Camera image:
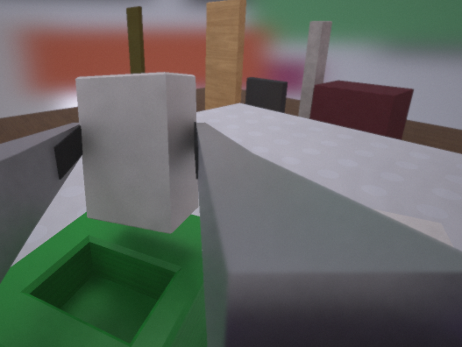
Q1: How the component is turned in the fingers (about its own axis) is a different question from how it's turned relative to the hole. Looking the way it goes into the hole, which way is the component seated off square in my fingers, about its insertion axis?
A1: Clockwise
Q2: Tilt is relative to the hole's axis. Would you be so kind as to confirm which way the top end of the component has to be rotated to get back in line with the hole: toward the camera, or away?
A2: Toward
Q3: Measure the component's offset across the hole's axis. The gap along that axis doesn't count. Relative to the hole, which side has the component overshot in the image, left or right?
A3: Right
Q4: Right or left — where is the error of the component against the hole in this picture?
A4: Right
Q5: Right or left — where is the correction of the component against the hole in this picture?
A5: Left
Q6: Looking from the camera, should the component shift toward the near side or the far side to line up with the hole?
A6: Near side
